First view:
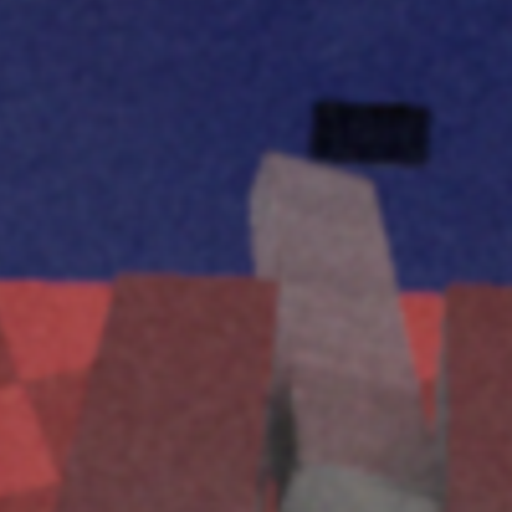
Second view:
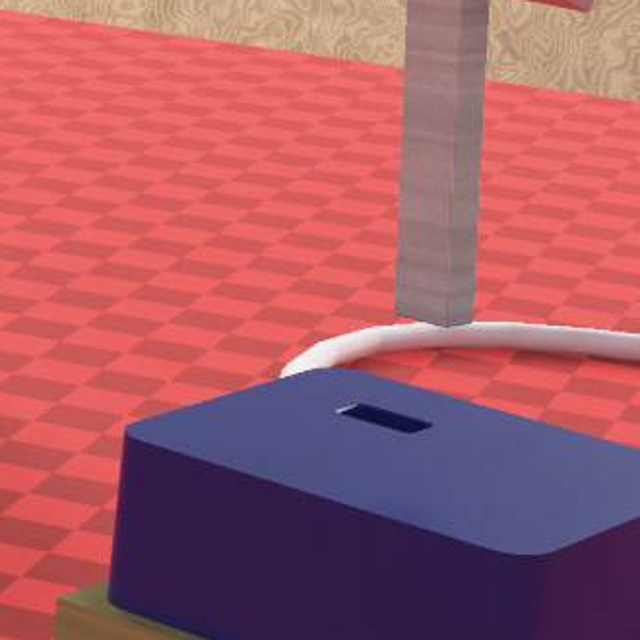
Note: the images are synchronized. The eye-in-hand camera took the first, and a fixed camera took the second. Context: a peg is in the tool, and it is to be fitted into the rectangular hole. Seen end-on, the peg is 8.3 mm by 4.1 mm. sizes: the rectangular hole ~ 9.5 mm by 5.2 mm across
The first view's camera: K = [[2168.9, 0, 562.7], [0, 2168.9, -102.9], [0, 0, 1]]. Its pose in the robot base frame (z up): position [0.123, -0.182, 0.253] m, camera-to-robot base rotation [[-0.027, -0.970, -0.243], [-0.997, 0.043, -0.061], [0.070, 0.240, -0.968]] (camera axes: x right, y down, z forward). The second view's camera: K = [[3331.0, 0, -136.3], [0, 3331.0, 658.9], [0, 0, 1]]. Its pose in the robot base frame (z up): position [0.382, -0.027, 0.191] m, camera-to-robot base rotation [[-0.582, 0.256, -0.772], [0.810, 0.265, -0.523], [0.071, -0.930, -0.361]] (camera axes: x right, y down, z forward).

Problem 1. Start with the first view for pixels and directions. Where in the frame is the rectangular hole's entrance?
[370, 134]

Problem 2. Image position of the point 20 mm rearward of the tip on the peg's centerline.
[328, 300]

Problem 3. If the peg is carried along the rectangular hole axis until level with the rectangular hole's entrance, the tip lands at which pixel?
[317, 133]

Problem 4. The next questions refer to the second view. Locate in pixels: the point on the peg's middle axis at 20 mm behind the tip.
[441, 131]

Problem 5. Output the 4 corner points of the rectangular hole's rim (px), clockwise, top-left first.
[334, 411], [361, 403], [435, 424], [409, 433]

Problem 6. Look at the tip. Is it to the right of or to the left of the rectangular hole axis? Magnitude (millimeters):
4 mm right

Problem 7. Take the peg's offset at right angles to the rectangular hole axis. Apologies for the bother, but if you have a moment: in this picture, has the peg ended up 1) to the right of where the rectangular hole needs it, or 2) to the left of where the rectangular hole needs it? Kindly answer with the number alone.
1

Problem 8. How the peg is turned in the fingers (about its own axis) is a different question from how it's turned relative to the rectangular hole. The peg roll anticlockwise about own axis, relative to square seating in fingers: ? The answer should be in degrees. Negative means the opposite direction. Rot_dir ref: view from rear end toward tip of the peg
-16

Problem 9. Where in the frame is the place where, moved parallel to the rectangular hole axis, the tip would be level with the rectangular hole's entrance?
[418, 427]

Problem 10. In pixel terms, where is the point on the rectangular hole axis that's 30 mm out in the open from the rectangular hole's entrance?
[421, 145]

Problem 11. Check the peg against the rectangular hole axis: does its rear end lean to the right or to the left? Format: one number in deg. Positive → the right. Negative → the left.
-5

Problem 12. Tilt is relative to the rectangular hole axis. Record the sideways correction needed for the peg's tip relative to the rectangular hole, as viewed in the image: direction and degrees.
Left, 5°

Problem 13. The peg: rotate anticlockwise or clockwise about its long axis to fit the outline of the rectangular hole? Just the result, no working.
Anticlockwise

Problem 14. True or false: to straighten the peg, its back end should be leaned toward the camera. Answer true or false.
true

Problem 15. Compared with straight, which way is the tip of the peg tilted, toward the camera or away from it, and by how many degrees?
Toward the camera, 2°

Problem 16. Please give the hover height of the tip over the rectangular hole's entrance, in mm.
12

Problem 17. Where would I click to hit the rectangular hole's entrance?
[384, 418]

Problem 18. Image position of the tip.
[433, 319]

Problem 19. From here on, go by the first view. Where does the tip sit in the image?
[311, 189]

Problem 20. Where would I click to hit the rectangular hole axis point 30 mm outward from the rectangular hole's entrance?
[363, 290]

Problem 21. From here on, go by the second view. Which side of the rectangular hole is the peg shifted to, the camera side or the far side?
The camera side, 2 mm.

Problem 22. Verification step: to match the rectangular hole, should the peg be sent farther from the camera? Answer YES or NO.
YES

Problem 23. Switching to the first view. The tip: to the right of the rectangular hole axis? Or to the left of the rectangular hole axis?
Left

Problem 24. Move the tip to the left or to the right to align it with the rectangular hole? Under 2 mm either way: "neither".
Right
